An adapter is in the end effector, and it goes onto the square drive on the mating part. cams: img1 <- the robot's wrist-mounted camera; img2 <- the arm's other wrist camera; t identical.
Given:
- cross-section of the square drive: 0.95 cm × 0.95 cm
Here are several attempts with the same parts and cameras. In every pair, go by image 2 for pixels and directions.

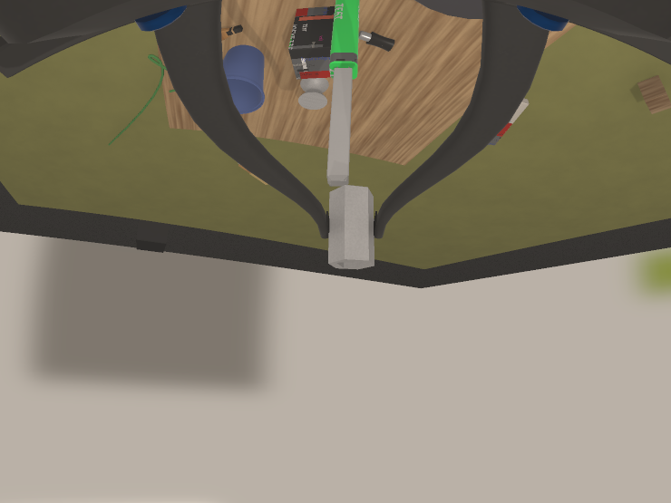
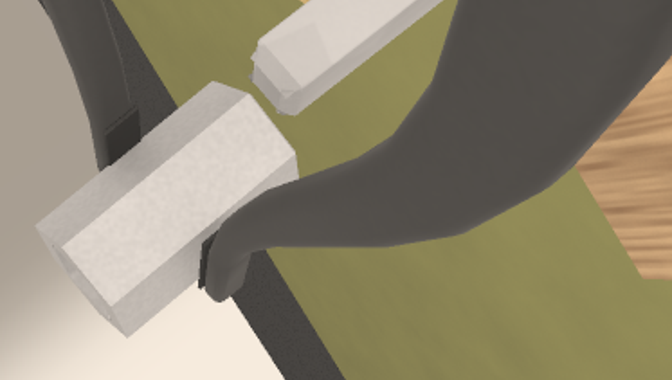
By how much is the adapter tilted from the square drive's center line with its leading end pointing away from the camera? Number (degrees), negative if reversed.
1

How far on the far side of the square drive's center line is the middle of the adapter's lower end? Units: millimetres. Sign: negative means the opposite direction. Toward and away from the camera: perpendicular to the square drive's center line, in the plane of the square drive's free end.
-7.4

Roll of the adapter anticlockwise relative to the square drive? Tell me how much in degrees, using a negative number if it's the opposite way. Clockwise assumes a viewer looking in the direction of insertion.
17
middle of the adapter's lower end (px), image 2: (258, 136)
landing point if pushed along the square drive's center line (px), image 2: (300, 103)

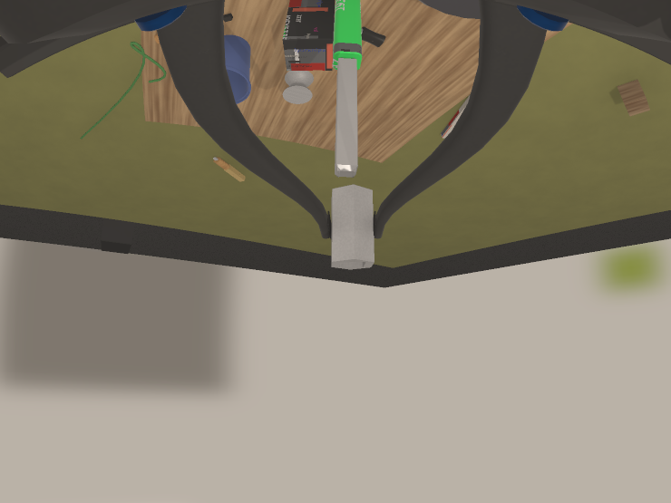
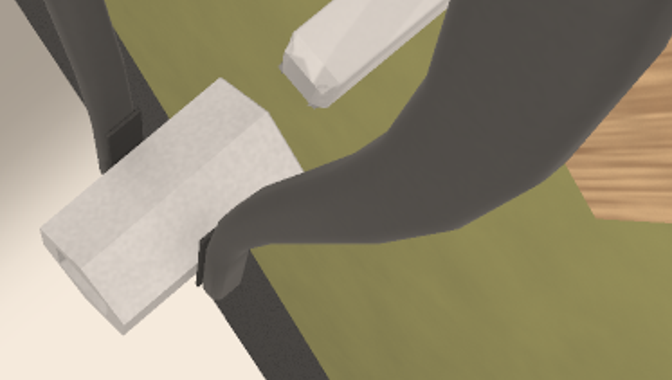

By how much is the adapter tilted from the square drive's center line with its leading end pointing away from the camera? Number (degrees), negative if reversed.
0

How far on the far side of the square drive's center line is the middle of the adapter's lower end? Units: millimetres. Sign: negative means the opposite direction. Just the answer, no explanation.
-1.0

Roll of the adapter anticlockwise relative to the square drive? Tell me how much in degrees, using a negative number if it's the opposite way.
1
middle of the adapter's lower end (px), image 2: (258, 135)
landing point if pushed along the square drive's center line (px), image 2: (311, 91)

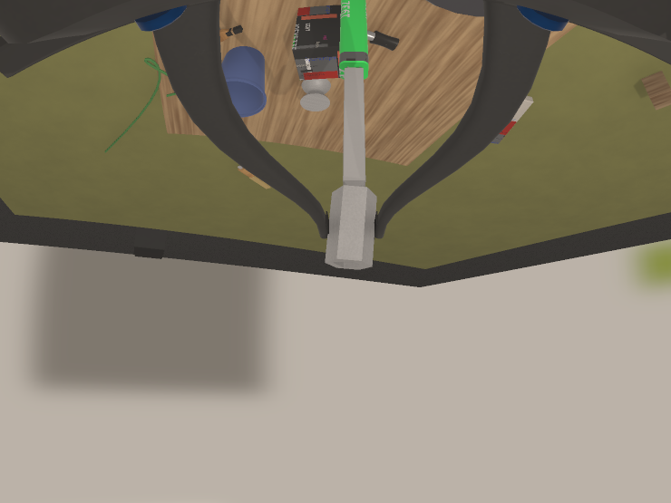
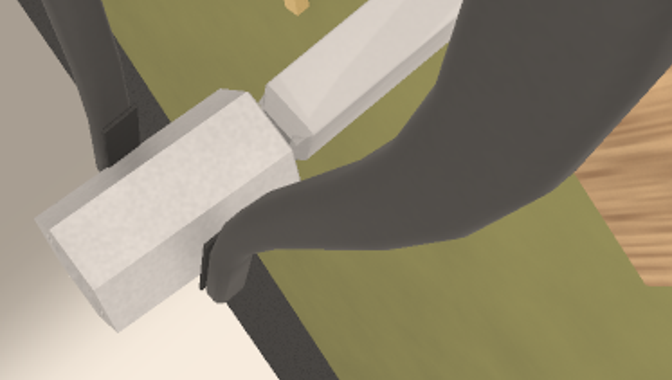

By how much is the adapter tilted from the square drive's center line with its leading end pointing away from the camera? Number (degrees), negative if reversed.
-1

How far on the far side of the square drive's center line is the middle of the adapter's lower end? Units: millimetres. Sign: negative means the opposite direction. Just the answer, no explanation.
-0.1

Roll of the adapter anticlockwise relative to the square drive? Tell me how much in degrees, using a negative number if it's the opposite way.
28
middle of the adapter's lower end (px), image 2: (264, 142)
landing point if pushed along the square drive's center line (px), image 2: (275, 133)

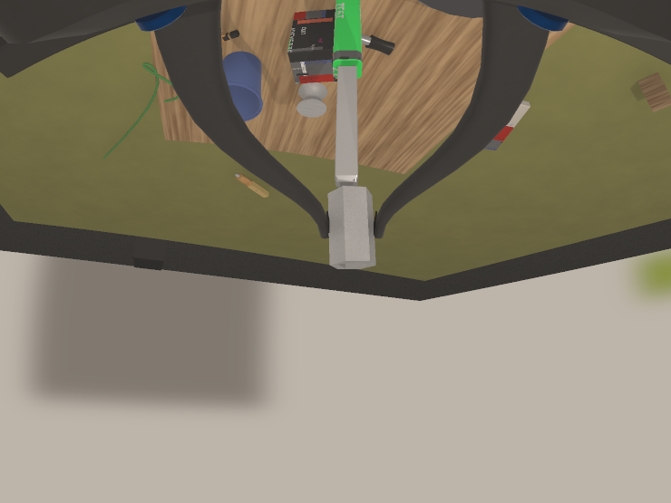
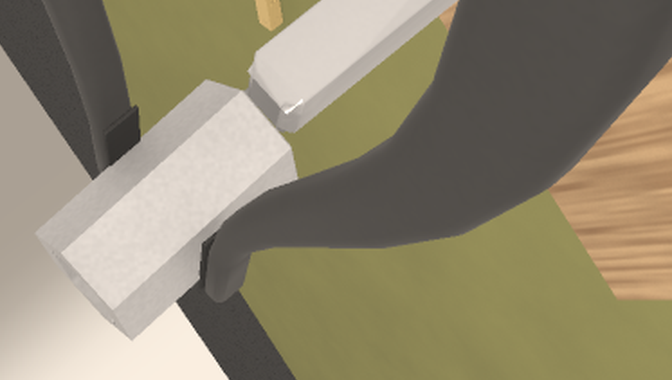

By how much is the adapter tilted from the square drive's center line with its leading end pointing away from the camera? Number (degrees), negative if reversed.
-3

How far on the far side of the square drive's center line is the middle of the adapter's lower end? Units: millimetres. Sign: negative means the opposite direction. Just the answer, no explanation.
2.5

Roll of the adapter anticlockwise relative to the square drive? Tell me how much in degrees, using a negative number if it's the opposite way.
18
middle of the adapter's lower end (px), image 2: (254, 132)
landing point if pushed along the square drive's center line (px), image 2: (269, 120)
